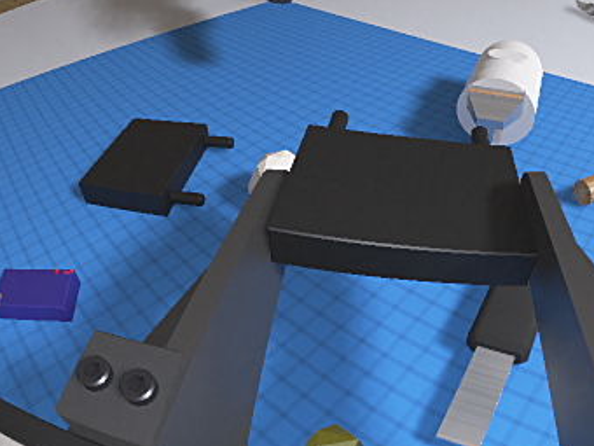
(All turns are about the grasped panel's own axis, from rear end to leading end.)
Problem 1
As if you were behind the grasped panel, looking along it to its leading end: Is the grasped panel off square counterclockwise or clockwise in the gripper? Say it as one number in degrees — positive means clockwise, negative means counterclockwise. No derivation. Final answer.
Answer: 7
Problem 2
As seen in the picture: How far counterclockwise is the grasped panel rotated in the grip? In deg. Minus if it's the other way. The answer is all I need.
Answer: -7
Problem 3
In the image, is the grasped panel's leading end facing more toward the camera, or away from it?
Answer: Away
